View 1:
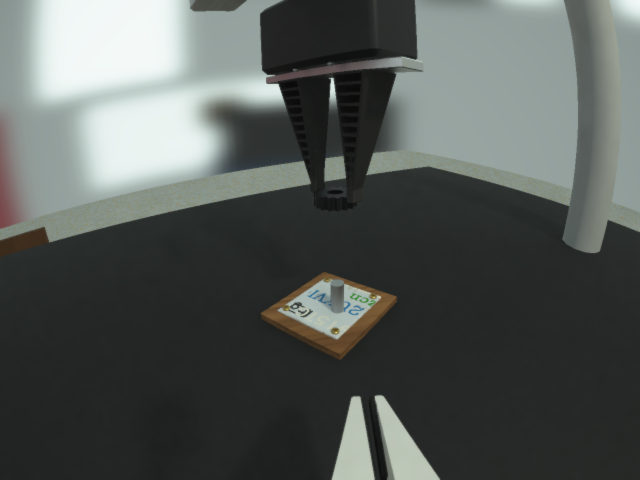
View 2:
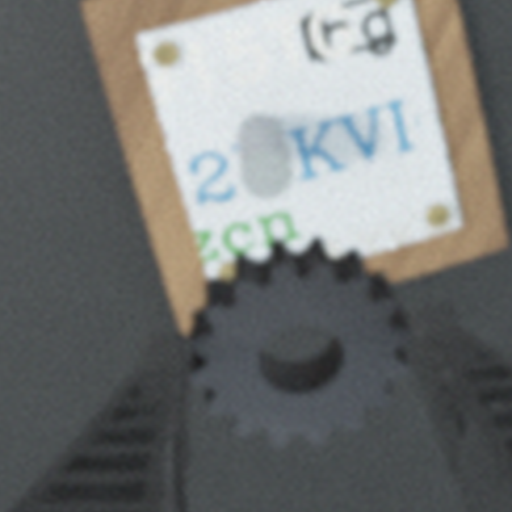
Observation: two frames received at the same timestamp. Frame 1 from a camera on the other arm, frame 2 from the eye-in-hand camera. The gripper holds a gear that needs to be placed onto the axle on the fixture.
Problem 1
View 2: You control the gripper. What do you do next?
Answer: It's lined up and straight, so guide it straight on.
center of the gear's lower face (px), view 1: (335, 204)
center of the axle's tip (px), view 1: (337, 282)
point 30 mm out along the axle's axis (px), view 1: (336, 250)
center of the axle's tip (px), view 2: (267, 175)
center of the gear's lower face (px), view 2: (295, 328)
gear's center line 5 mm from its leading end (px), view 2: (298, 344)
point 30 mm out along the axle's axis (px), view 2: (277, 231)
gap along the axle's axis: 67.0 mm
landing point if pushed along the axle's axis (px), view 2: (267, 175)
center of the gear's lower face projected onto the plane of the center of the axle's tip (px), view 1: (337, 282)
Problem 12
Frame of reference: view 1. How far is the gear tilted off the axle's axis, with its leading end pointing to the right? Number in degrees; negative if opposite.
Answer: 0
